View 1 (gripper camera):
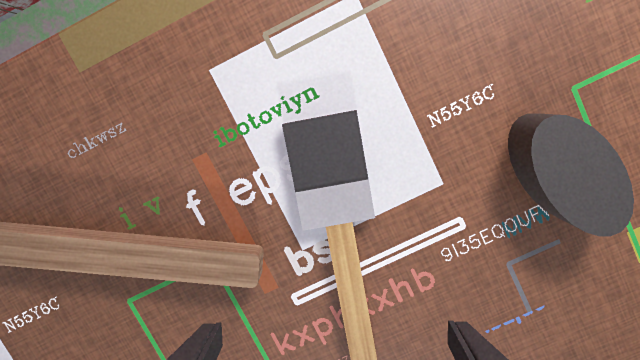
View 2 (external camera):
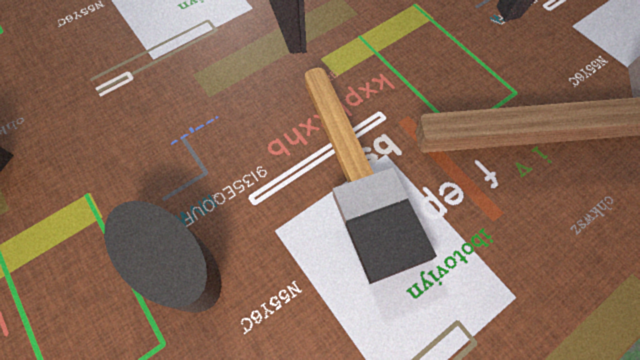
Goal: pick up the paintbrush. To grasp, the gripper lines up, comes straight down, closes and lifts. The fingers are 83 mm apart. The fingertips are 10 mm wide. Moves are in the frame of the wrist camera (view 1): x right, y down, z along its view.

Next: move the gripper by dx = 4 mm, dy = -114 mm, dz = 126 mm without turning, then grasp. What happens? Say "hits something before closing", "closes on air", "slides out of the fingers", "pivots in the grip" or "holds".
closes on air

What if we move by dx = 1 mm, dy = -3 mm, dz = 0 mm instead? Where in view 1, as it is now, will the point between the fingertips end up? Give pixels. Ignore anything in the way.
(337, 324)

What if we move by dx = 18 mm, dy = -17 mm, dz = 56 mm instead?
(366, 261)
